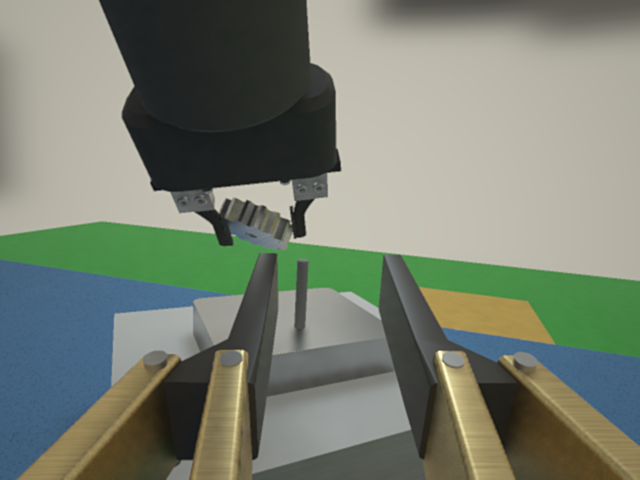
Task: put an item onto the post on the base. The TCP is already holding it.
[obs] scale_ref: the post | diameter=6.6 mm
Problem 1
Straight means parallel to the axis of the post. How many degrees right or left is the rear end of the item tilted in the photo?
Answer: 18° right.
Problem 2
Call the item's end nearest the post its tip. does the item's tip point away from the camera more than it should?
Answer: no
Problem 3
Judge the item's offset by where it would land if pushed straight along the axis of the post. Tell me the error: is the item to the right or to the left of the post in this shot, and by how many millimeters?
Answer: To the left, 29.2 millimeters
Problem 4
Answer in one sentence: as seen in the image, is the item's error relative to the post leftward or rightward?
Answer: Its error is leftward.
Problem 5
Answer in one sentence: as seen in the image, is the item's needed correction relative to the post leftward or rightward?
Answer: Its needed correction is rightward.
